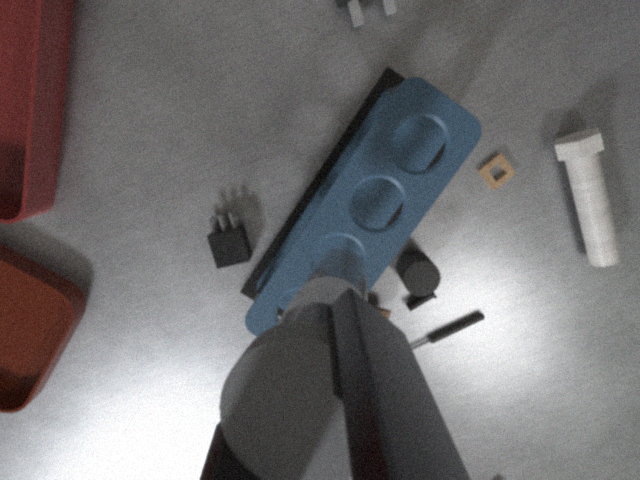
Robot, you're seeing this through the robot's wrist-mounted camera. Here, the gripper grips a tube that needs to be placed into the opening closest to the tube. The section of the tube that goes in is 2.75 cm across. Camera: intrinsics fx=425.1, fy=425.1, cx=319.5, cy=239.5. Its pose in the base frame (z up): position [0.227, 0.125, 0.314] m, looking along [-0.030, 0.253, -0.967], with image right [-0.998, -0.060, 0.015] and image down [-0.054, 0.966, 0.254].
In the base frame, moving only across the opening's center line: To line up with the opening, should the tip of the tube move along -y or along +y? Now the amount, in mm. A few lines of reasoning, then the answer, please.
Move right ≈ 0.3 mm, along [-0.97, -0.24, 0.00]
Move to the far side ≈ 5.0 mm, along [-0.24, 0.97, 0.00]
y: 0.3 × -0.24 + 5.0 × 0.97 = 4.8 mm
Final answer: +y, 4.8 mm
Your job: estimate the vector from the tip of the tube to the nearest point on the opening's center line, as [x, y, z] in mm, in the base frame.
[-1.5, 4.8, 0.0]
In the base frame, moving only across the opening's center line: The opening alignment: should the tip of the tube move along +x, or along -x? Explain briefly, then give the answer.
Move right ≈ 0.3 mm, along [-0.97, -0.24, 0.00]
Move to the far side ≈ 5.0 mm, along [-0.24, 0.97, 0.00]
x: 0.3 × -0.97 + 5.0 × -0.24 = -1.5 mm
Final answer: -x
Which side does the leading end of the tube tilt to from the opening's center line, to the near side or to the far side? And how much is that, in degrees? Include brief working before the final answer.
Leading end at (340, 274)
50 mm back along its center line: (332, 301)
If it were straight, that would be at (348, 316)
The difference has a component of 16.7 px to the near side
At about 2.32 px/mm, that's 16.7 / 2.32 = 7.2 mm
Its tail end leans asin(7.2 / 50) = 8° that way, so its leading end points to the far side
Final answer: Far side, 8°
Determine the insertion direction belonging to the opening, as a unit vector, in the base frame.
[0.00, 0.00, -1.00]
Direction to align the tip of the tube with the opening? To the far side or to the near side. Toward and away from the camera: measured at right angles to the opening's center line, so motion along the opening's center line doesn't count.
Far side
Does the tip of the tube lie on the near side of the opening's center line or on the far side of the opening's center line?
Near side
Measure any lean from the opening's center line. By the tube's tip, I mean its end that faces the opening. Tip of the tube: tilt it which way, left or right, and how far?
6° to the left
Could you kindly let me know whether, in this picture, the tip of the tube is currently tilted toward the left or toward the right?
The tip is tilted toward the right.
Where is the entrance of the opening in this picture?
(338, 260)
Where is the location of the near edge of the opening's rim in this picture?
(333, 236)
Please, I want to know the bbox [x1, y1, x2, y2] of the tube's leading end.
[316, 250, 364, 297]
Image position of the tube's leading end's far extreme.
(344, 297)
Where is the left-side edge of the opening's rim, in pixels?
(313, 264)
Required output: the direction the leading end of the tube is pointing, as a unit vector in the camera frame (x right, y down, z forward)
[0.11, -0.13, 0.98]
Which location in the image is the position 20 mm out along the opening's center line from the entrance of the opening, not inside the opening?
(340, 270)
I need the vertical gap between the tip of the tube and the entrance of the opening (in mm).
39.9 mm
